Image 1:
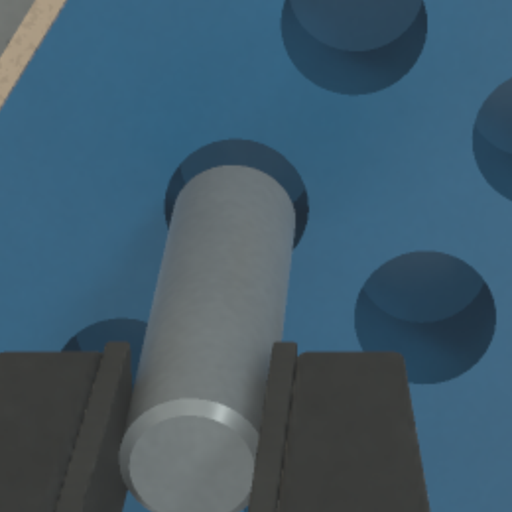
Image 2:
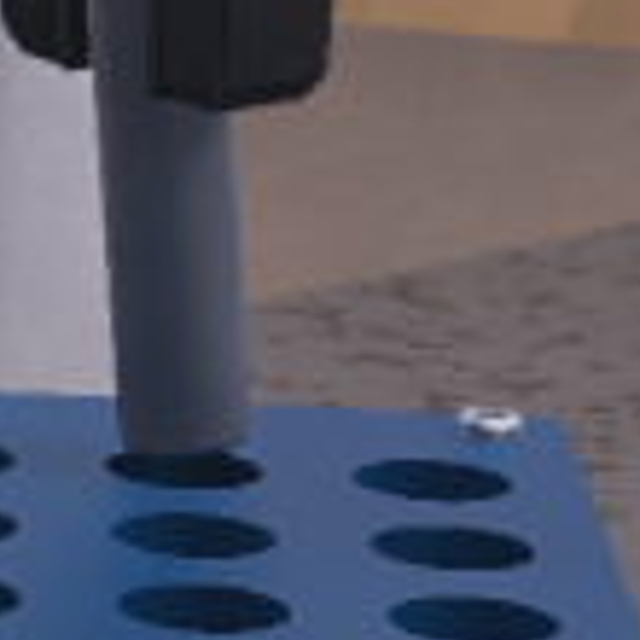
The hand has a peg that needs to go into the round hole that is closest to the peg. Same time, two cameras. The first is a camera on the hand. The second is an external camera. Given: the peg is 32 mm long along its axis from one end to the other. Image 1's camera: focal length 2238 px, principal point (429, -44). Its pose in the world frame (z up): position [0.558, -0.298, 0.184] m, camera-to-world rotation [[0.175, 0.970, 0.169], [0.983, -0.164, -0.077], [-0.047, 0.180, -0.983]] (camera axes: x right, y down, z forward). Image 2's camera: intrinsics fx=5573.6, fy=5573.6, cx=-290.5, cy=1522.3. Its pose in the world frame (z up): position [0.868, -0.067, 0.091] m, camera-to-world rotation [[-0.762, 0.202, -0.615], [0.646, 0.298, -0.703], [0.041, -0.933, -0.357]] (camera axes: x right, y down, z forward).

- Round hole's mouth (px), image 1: (236, 207)
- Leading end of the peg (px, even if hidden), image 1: (235, 215)
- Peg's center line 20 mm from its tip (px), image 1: (210, 362)
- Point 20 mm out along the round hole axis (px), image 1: (217, 309)
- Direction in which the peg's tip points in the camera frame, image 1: [0.00, -0.37, 0.93]
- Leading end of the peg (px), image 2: (186, 441)
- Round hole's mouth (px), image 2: (183, 468)
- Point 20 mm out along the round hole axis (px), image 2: (207, 165)
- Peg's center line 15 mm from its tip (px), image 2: (171, 219)
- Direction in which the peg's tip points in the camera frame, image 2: [0.11, 0.87, 0.48]
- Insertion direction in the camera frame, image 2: [-0.04, 0.90, 0.43]
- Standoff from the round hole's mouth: 1.8 mm
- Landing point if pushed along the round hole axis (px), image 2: (184, 468)
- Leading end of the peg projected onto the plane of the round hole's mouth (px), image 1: (236, 207)
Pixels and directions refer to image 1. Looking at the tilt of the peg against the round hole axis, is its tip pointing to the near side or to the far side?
Near side
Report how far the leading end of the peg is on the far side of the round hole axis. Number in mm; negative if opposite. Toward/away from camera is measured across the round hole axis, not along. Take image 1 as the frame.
-0.1
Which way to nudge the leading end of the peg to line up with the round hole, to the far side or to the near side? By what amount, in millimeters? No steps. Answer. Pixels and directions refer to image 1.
Far side, 0.1 mm
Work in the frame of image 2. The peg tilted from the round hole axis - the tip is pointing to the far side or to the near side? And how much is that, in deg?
Far side, 4 degrees
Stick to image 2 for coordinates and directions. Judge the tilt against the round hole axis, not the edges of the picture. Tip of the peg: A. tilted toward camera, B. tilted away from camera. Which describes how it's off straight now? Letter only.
B
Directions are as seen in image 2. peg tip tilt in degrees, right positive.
8
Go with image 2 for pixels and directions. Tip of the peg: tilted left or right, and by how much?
Right by 8°
